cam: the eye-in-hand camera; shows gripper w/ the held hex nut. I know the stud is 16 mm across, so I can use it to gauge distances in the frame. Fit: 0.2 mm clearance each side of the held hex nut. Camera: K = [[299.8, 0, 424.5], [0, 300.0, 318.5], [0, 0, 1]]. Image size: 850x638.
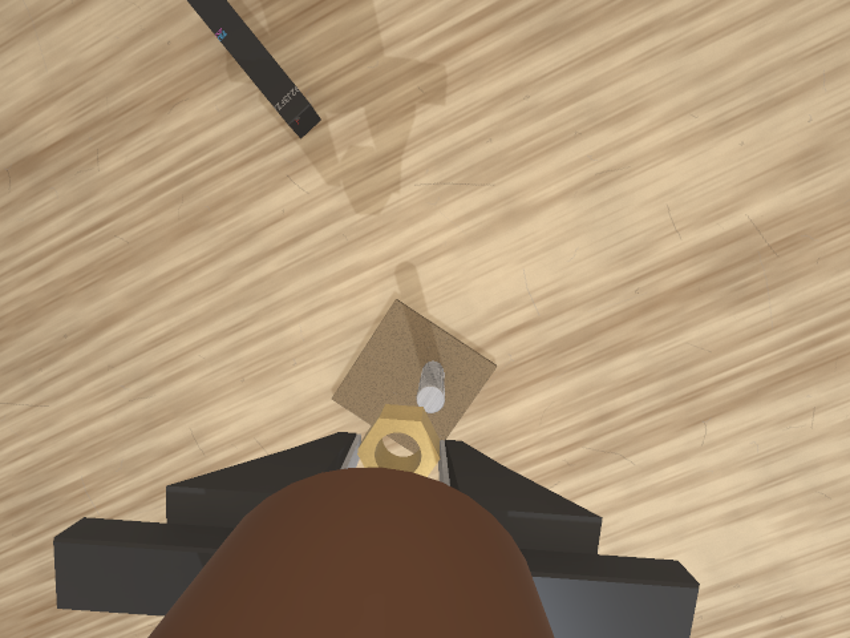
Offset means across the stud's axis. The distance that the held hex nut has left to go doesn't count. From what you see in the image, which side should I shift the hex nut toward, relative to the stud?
The right

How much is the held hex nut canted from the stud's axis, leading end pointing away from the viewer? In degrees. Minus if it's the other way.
0
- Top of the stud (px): (430, 399)
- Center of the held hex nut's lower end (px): (402, 436)
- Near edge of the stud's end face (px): (432, 386)
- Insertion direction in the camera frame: [0.05, -0.09, 1.00]
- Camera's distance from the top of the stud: 16.6 cm
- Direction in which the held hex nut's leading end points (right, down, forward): [0.05, -0.09, 1.00]
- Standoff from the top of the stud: 43.0 mm
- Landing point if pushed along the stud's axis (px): (412, 398)
